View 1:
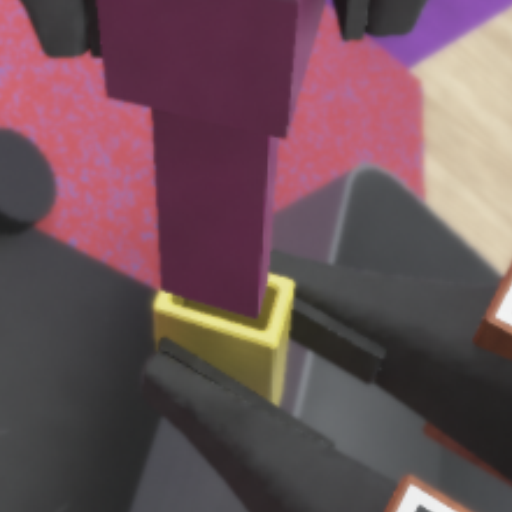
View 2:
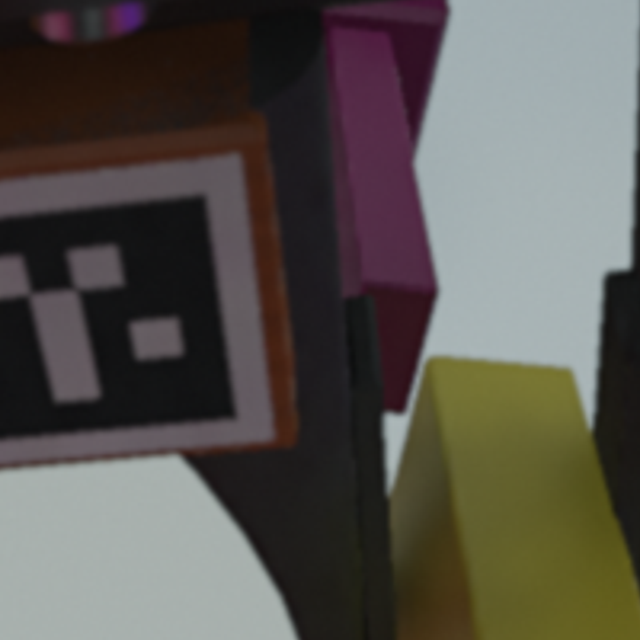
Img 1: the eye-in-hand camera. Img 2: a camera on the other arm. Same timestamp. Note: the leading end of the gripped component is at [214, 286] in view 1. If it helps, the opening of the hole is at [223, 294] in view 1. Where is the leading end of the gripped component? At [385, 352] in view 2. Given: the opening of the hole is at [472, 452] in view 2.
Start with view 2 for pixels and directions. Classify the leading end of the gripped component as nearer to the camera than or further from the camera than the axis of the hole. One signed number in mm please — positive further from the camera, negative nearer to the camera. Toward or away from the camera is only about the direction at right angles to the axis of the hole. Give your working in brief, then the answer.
View 2: leading end at [385, 352], hole at [472, 452]
View 1: leading end at [214, 286], hole at [223, 294]
Let g be the gap along the axis, d the offset away from view 2's camera, and s the offset to the right in view 2
s ≈ -4.9 mm
In view 2 it looks 8.6 mm out along the axis: 0.63 g - 0.78 d - 0.03 s = 8.6
In view 1 it looks 0.9 mm out along the axis: 0.48 g + 0.49 d + 0.73 s = 0.9
Solving: g = 11.2 mm, d = -1.8 mm
So: -1.8

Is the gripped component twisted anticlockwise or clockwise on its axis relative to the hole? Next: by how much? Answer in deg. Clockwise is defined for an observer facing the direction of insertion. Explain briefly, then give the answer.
Across its leading end, its midline runs from [348, 348] to [423, 356]
Matched to the hole, that would run from [348, 349] to [423, 356]
So it's rolled about 1° anticlockwise
So: 1° anticlockwise

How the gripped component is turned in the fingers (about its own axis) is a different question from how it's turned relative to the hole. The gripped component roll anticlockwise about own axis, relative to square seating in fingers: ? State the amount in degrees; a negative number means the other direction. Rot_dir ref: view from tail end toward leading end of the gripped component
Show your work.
Across its leading end, its midline runs from [348, 348] to [423, 356]
Square in the fingers, that would run from [353, 337] to [418, 367]
So it's rolled about 21° clockwise
So: -21

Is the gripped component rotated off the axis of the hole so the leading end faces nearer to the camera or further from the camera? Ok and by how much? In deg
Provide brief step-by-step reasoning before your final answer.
Leading end at [385, 352]
50 mm back along its center line: [342, 58]
If it were straight, that would be at [342, 58]
The difference has a component of 0.0 px further from the camera
At about 9.64 px/mm, that's 0.0 / 9.64 = 0.0 mm
Its tail end leans asin(0.0 / 50) = 0° that way
So: 0°
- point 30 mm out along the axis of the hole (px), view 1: [226, 162]
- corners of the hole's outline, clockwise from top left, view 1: [183, 259], [278, 287], [265, 330], [169, 301]
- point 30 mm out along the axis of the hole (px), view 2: [428, 229]
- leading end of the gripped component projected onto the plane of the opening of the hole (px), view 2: [399, 444]
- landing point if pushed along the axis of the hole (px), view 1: [213, 329]
